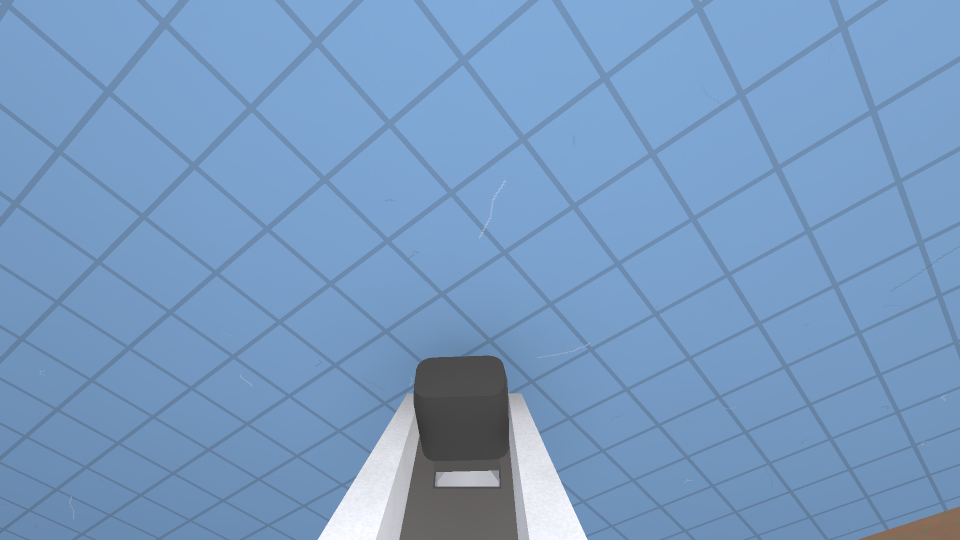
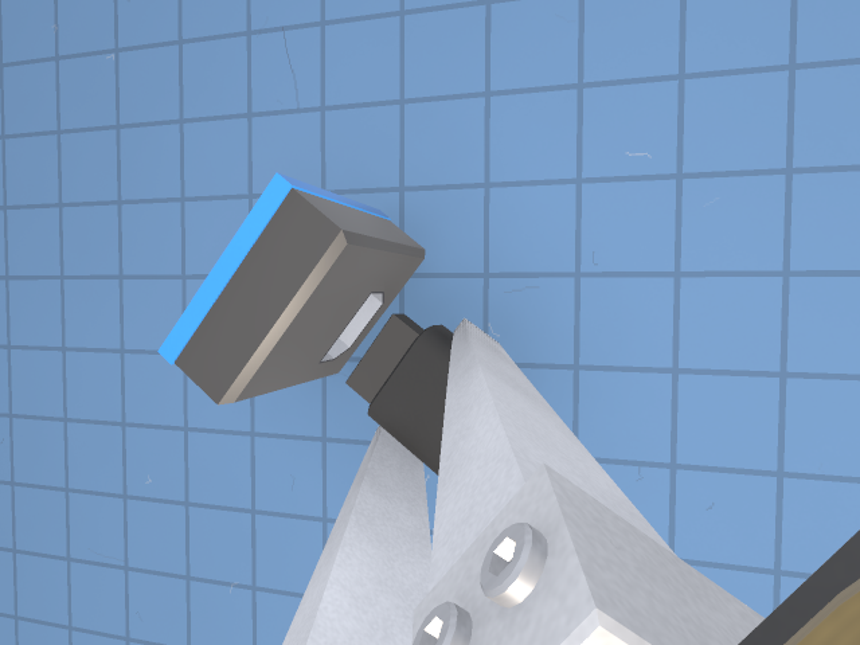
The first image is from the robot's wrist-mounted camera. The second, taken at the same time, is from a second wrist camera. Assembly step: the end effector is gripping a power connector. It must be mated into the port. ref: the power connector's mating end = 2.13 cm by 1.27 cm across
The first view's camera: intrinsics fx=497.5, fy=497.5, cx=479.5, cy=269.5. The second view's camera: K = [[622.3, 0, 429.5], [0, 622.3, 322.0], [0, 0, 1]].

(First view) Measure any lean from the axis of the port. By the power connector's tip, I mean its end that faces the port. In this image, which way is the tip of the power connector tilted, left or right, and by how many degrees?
Right, 3 degrees
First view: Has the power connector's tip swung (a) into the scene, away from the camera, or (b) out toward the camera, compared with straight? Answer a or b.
a
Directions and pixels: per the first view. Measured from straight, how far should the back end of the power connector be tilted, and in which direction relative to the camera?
3°, away from the camera
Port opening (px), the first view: [467, 469]
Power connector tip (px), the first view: [467, 454]
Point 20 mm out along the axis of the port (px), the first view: [466, 431]
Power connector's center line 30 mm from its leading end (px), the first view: [461, 395]
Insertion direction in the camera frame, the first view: [0.00, 0.84, 0.54]
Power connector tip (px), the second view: [378, 347]
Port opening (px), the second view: [356, 326]
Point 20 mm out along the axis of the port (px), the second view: [414, 377]
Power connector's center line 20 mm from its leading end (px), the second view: [438, 396]
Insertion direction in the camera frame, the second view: [-0.75, -0.63, 0.19]
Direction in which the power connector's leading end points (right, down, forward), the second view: [-0.76, -0.60, 0.25]
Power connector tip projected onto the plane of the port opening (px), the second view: [355, 327]
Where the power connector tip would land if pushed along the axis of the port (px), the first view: [468, 469]
